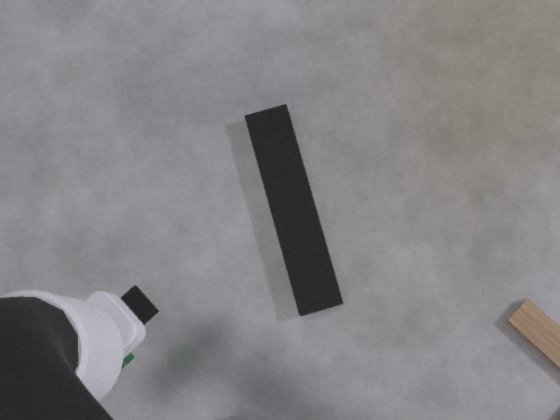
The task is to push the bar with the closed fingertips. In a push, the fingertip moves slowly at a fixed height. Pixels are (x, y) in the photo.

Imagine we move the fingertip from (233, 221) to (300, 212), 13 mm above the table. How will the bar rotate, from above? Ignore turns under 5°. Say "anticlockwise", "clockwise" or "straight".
anticlockwise
